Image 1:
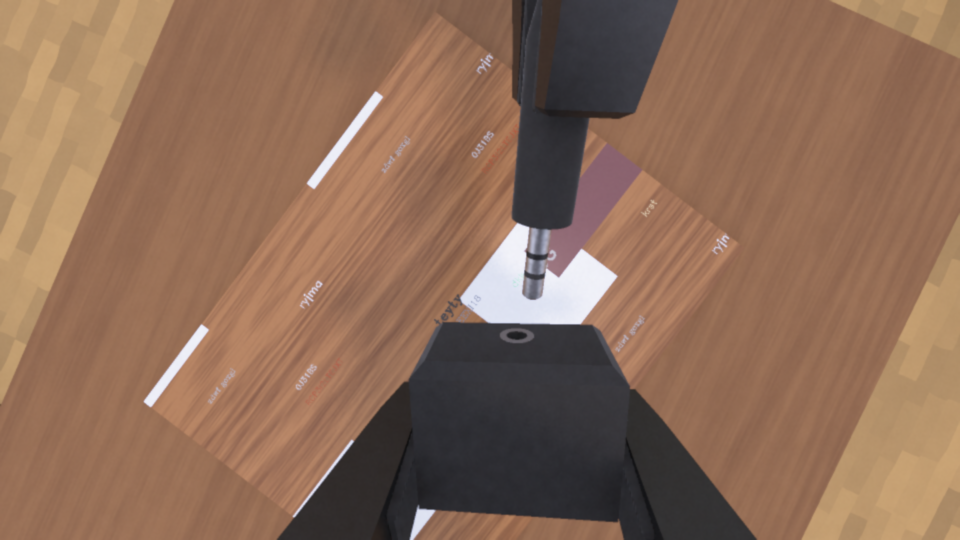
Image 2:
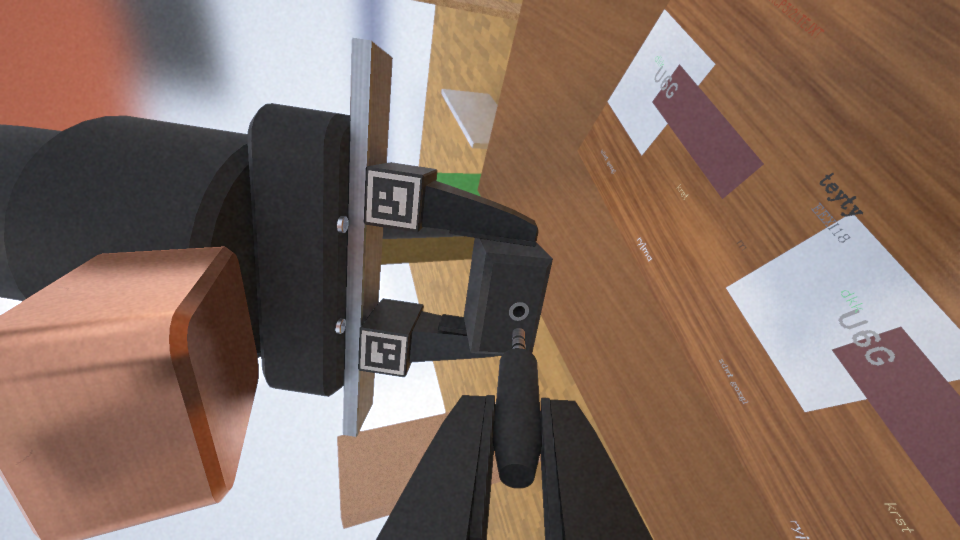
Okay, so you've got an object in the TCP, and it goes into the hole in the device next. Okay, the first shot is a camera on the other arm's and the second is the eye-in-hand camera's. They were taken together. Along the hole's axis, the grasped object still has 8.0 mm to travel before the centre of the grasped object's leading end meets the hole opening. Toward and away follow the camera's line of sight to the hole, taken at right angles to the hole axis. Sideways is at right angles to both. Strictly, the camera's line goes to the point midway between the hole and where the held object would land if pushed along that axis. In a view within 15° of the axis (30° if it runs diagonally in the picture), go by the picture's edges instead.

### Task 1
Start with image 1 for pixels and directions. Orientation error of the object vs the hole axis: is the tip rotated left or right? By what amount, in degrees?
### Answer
5° left
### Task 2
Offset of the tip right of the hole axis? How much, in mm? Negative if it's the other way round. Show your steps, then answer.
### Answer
Tip at (531, 296), hole at (516, 335)
Gap along the axis ≈ 8.0 mm
Pushed straight in, it lands at (531, 339)
Its miss has a component of 14.5 px right
Scale that way ≈ 5.64 px/mm
Offset = 14.5 / 5.64 = 2.6 mm
So: 2.6
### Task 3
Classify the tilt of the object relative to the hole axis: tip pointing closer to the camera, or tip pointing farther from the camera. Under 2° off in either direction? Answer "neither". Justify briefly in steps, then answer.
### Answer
If it were straight, the object would be seen about 71° from end-on
It's seen about 59° from end-on
Its tail end leans 71 - 59 = 12° closer to the camera, so its tip points farther from the camera
So: farther
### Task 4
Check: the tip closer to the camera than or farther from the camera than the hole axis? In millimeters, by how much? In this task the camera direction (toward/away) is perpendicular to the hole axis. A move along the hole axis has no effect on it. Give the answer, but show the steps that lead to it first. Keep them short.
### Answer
Image 1: tip at (531, 296), hole at (516, 335)
Image 2: tip at (518, 332), hole at (518, 311)
Let g be the gap along the axis, d the offset away from image 1's camera, and s the offset to the right in image 1
s ≈ 2.6 mm
In image 1 it looks 6.7 mm out along the axis: 0.91 g + 0.42 d - 0.01 s = 6.7
In image 2 it looks -2.6 mm across the axis (right is positive): 0.82 d - 0.58 s = -2.6
Solving: g = 8.0 mm, d = -1.3 mm
So: 1.3 mm closer
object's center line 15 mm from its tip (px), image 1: (542, 212)
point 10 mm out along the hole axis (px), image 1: (517, 282)
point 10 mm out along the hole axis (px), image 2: (527, 328)
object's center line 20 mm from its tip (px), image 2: (518, 380)
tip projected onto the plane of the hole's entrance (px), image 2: (512, 318)
